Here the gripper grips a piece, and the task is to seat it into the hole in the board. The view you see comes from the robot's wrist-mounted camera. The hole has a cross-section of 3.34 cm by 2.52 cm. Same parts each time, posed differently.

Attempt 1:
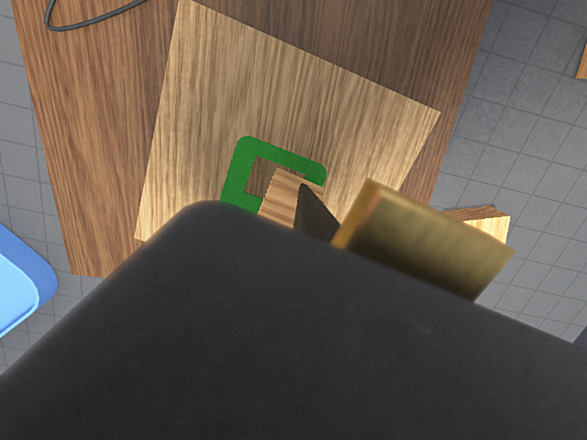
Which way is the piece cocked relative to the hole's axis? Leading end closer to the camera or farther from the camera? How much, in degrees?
closer, 2°
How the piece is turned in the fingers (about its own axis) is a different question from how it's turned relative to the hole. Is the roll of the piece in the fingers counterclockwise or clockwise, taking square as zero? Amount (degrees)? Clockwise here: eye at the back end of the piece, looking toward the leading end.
0°
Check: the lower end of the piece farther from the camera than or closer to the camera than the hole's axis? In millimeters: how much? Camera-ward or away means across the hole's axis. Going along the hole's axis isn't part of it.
farther, 3.8 mm
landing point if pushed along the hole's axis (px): x=292, y=191
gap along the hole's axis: 0.9 mm

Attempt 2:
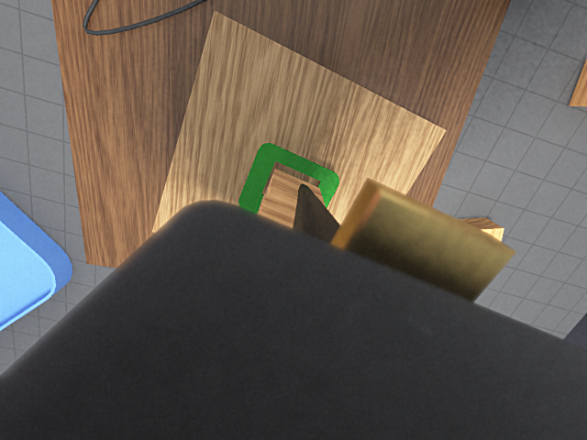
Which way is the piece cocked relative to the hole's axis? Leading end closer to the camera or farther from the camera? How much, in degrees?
0°
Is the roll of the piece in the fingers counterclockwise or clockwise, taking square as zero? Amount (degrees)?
0°
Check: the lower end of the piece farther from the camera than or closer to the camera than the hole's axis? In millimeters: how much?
0.0 mm
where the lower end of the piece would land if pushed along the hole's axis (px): x=290, y=188
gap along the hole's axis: 13.4 mm
